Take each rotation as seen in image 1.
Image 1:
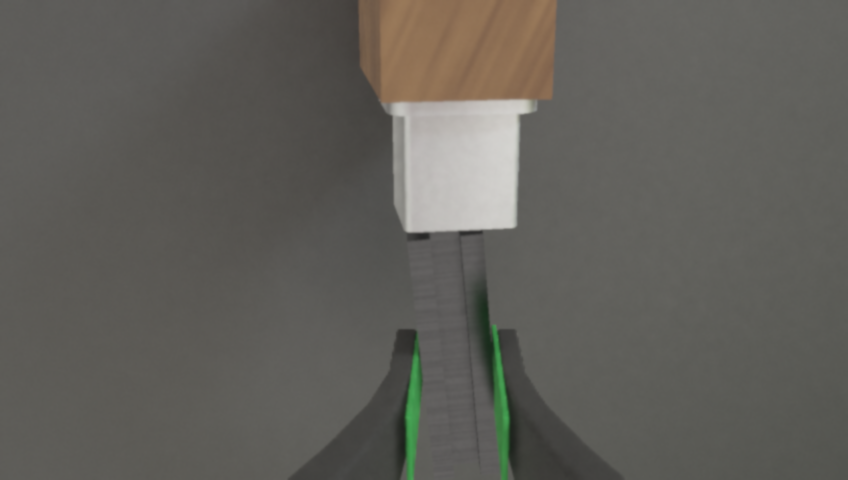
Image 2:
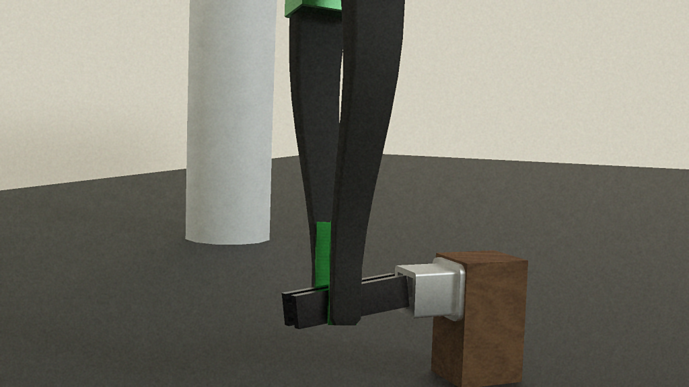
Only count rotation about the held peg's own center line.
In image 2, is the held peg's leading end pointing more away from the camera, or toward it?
away

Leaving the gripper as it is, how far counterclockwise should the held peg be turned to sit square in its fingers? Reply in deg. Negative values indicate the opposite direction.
-4
